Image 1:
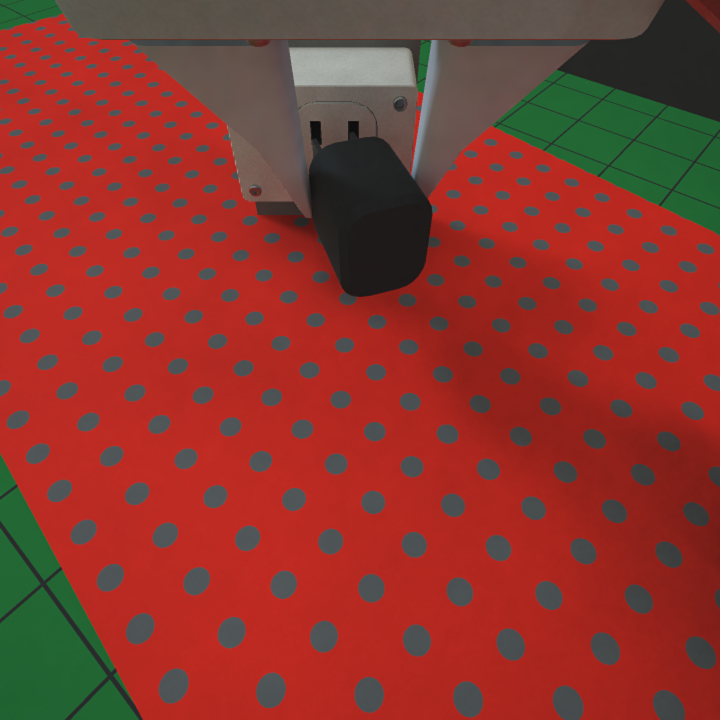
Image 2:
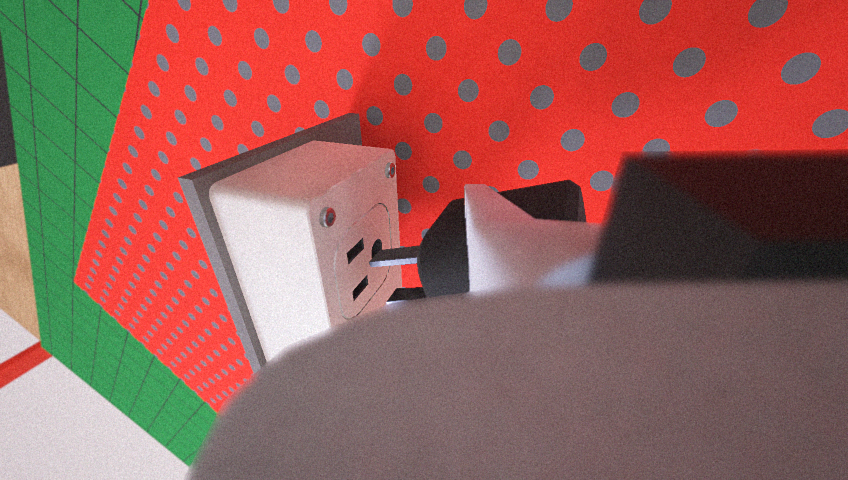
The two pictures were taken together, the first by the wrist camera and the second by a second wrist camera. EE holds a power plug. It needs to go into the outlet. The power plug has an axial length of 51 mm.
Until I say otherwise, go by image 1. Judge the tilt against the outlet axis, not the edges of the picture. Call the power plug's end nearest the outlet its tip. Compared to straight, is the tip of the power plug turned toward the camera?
No
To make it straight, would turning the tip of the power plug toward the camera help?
Yes
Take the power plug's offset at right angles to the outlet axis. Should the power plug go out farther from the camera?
Yes
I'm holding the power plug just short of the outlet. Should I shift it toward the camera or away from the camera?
I should shift it away from the camera.
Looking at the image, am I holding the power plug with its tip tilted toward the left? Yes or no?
Yes
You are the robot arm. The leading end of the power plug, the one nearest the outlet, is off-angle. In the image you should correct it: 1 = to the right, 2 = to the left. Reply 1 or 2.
1
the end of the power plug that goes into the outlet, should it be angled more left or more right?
right
